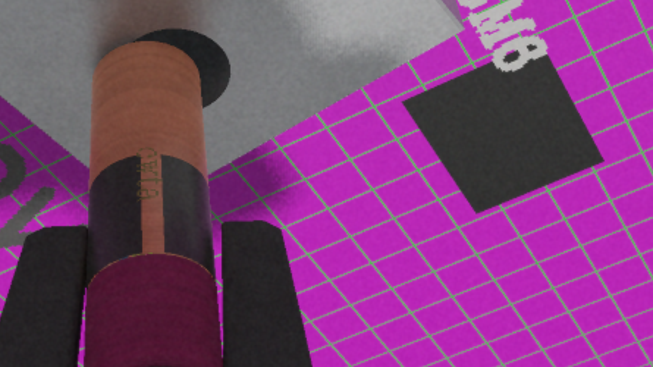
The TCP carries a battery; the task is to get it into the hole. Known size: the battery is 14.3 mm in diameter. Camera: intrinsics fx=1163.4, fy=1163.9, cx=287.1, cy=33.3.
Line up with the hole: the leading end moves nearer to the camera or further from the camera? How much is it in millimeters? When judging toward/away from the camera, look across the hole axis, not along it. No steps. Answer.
nearer, 1.1 mm
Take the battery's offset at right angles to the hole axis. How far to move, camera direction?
1.1 mm toward the camera.
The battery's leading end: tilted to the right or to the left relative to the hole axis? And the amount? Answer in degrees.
left, 2.0°
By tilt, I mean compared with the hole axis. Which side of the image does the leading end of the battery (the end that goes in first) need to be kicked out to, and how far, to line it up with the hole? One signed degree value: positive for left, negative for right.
-2.0°
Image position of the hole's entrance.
[174, 72]
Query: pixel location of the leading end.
[146, 80]
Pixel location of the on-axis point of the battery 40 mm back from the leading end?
[152, 325]
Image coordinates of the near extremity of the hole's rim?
[175, 28]
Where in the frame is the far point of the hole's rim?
[173, 114]
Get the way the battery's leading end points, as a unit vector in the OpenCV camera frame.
[-0.11, -0.62, 0.78]
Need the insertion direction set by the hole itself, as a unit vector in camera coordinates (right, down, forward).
[-0.08, -0.62, 0.78]
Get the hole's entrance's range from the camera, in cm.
15.6 cm
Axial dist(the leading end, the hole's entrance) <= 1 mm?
yes
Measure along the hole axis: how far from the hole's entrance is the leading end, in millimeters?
0.4 mm
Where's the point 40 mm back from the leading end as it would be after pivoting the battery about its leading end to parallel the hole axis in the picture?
[139, 327]
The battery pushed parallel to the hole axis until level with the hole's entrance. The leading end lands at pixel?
[146, 79]
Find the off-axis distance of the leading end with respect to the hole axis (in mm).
3.8 mm
